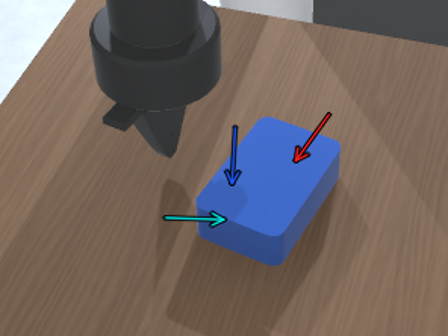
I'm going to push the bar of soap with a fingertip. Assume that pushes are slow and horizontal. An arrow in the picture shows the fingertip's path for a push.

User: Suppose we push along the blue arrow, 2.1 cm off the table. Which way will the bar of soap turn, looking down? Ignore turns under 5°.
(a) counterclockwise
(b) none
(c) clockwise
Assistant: a
